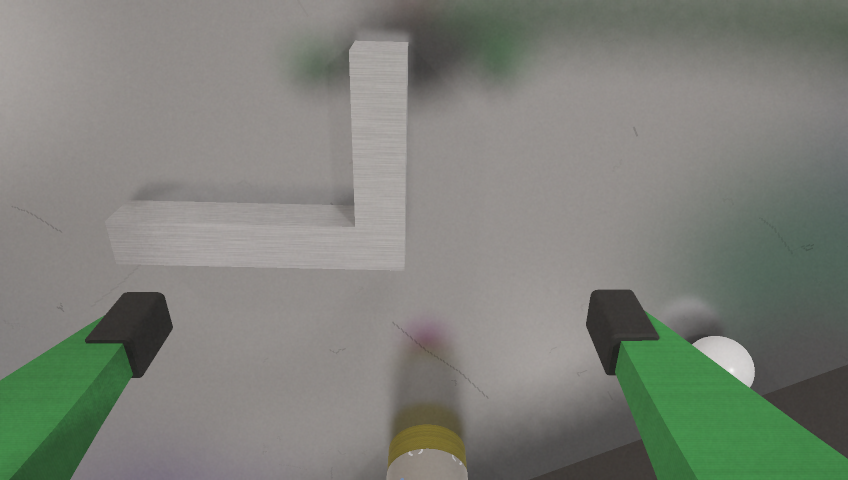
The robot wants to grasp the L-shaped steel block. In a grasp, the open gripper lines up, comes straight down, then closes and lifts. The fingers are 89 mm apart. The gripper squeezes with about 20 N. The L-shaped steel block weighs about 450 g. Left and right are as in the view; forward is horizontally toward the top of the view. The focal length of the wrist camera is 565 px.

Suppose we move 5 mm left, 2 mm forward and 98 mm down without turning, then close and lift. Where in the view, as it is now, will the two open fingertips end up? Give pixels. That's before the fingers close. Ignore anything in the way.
(260, 147) and (505, 145)

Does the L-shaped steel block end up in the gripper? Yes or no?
Yes
